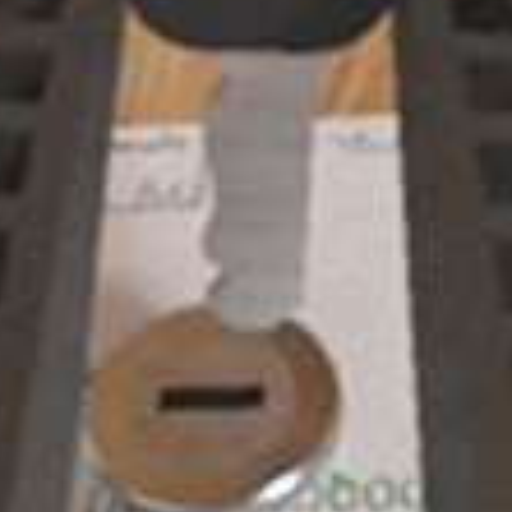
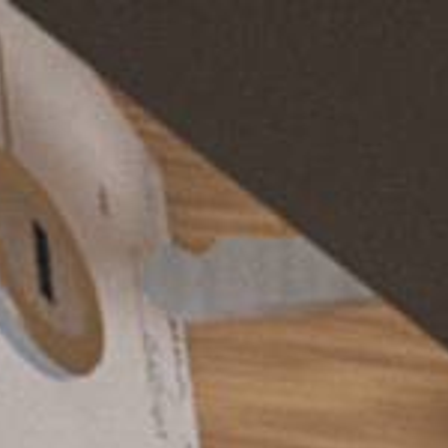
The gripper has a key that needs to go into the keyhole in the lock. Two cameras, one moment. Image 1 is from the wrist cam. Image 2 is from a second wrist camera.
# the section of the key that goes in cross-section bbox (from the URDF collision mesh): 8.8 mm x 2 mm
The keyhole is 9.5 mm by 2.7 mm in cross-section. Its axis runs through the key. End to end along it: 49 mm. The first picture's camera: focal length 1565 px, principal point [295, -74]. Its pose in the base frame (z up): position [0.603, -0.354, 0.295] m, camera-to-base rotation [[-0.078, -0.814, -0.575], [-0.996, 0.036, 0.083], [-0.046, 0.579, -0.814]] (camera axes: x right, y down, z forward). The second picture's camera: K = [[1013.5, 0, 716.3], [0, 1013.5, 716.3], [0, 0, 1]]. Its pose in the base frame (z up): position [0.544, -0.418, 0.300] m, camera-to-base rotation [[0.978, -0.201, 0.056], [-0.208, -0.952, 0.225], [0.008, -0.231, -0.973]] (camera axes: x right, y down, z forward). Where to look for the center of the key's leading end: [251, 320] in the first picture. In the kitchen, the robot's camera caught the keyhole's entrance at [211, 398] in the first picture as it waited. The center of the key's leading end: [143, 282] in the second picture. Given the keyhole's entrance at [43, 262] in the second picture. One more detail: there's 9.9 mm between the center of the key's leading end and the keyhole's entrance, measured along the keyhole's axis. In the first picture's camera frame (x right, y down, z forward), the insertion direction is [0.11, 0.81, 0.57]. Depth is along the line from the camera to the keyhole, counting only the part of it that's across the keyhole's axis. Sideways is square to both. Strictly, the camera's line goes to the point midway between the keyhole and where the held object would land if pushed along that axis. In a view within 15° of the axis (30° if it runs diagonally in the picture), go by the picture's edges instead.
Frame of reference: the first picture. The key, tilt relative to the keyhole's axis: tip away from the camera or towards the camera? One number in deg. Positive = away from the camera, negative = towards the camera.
2
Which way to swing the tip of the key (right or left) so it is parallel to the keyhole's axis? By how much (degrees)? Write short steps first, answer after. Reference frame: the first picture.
Tip at [251, 320]
30 mm back along its center line: [257, 48]
If it were straight, that would be at [201, 47]
The difference has a component of 54.9 px right
At about 13.66 px/mm, that's 54.9 / 13.66 = 4.0 mm
Its rear end leans asin(4.0 / 30) = 8° that way, so its tip points left
So: 8 degrees right
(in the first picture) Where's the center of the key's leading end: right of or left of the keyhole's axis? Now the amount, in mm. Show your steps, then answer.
Tip at [251, 320], keyhole at [211, 398]
Gap along the axis ≈ 9.9 mm
Pushed straight in, it lands at [264, 395]
Its miss has a component of 52.9 px right
Scale that way ≈ 11.4 px/mm
Offset = 52.9 / 11.4 = 4.6 mm
So: 4.6 mm right
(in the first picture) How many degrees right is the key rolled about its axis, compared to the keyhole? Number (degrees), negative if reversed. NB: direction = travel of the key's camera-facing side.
3
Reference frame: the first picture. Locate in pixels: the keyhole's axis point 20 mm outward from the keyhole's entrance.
[177, 239]
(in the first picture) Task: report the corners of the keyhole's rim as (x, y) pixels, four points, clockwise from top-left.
[160, 387], [265, 383], [263, 409], [156, 412]
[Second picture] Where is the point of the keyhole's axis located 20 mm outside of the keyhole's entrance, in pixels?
[234, 224]
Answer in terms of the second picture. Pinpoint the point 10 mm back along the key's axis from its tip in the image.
[240, 274]
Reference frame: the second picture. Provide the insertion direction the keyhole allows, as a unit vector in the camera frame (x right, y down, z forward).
[-0.97, 0.23, -0.06]
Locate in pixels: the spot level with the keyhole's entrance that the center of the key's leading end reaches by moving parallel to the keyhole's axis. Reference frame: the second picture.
[47, 302]
